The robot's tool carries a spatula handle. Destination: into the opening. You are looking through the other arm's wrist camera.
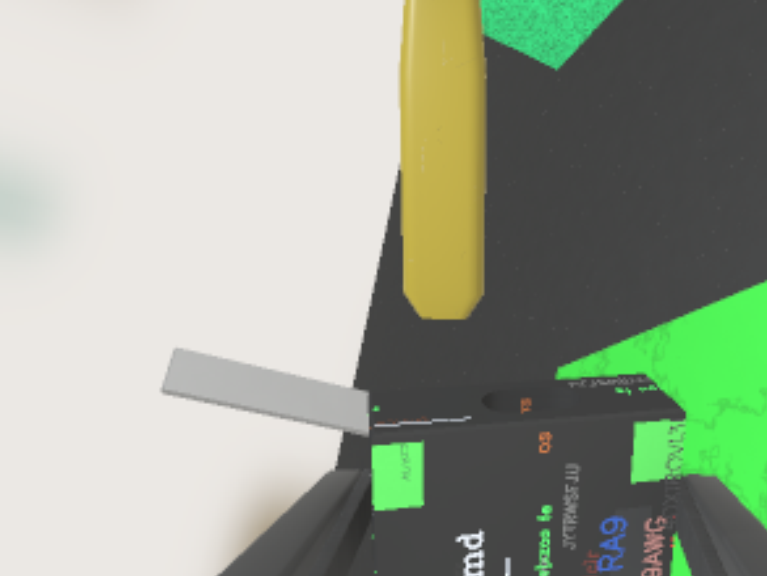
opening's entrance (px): [531, 399]
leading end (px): [443, 316]
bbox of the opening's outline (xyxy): [481, 386, 580, 412]
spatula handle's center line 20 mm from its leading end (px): [443, 190]
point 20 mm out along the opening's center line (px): [535, 284]
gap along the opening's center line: 14.9 mm
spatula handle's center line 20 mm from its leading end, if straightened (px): [443, 190]
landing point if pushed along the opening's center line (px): [444, 402]
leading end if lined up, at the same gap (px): [534, 314]
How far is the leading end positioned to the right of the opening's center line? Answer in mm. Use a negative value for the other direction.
-14.6
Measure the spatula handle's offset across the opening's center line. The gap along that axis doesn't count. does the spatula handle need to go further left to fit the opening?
no
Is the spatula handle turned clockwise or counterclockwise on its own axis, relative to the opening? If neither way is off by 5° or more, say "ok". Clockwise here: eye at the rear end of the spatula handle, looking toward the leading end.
clockwise
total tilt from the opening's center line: 0°
